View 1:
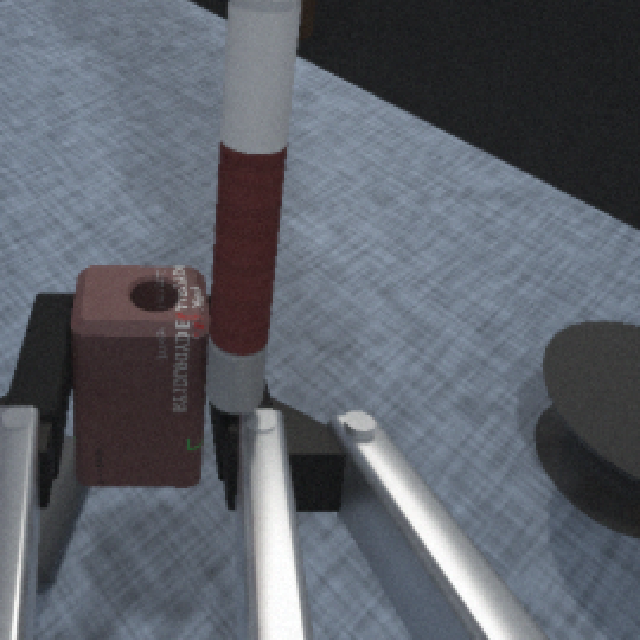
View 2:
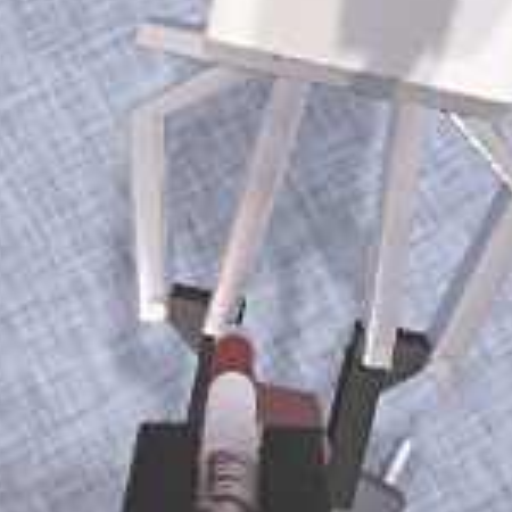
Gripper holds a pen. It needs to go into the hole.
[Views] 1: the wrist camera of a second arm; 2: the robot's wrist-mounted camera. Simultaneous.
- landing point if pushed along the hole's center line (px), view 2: x=234, y=338
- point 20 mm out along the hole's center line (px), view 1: x=157, y=202
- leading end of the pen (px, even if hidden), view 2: x=234, y=341
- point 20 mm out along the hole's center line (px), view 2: x=260, y=501
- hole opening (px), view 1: x=154, y=293
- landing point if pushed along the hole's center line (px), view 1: x=232, y=411
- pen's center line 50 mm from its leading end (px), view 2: x=231, y=404
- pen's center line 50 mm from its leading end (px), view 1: x=256, y=99
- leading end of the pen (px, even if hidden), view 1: x=233, y=396
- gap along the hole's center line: 3 mm
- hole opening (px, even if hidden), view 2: x=259, y=469

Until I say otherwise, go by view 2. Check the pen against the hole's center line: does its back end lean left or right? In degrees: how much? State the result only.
0 degrees

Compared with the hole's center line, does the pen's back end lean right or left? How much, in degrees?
0 degrees
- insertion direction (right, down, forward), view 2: [-0.04, -0.05, 1.00]

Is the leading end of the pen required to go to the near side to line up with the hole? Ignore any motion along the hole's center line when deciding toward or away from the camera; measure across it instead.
no
